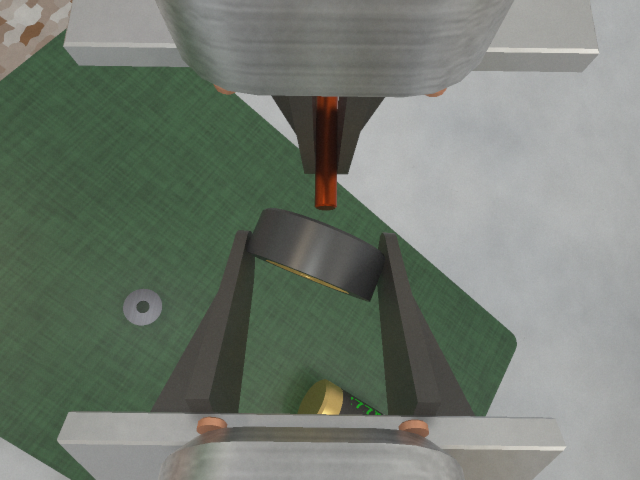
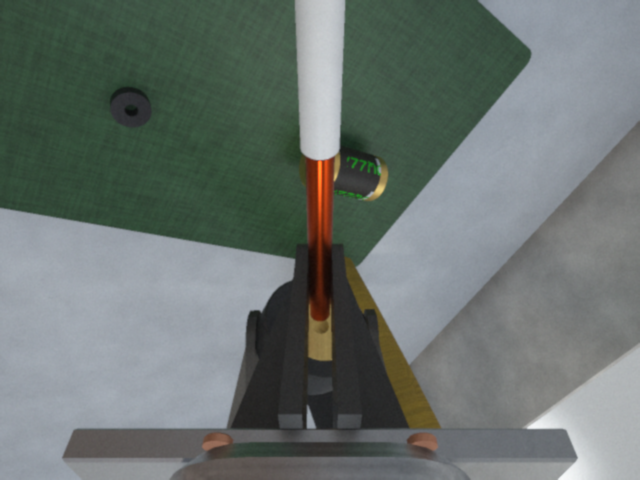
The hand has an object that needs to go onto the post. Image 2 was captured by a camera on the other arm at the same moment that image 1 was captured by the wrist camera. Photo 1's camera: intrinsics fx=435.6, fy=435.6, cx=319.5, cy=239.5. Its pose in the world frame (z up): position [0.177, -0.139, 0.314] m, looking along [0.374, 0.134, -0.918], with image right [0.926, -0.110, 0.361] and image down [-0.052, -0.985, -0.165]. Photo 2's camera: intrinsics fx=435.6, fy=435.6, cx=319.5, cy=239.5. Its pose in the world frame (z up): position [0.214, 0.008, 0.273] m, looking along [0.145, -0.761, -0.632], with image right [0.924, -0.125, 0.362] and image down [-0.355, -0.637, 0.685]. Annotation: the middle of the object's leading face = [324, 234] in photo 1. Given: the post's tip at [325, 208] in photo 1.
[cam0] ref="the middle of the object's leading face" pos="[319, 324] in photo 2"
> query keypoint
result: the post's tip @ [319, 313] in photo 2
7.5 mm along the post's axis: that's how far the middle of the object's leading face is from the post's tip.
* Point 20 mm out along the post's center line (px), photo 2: [319, 344]
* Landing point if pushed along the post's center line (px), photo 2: [319, 312]
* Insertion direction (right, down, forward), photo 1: [0.02, -0.98, 0.18]
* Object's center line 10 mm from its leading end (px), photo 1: [311, 266]
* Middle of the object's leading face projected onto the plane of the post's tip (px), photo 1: [325, 208]
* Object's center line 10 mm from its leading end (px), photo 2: [309, 337]
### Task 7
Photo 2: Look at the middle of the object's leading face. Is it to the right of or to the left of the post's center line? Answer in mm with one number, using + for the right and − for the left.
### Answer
-0.2
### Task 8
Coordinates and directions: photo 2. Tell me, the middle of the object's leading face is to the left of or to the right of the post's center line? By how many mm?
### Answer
Left, 0.2 mm
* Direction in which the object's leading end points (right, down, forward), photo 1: [0.37, -0.92, 0.12]
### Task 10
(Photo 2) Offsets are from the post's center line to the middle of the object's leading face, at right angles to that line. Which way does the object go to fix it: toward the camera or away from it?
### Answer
Toward the camera, 0.7 mm.
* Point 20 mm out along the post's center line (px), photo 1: [324, 277]
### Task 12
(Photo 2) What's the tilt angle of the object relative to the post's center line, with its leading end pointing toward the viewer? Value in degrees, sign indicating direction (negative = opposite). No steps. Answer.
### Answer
3
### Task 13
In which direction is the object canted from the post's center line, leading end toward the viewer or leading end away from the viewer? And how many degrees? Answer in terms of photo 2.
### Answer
Toward, 3 degrees
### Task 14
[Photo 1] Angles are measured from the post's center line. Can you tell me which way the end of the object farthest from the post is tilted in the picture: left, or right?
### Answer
Left
